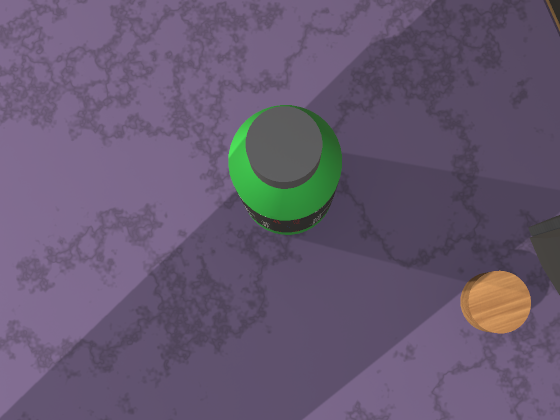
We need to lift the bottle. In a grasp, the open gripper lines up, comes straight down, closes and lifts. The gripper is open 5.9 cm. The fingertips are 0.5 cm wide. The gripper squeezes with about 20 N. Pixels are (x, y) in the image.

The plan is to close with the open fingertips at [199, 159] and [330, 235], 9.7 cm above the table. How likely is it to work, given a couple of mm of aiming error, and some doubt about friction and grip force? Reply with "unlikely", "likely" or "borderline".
unlikely
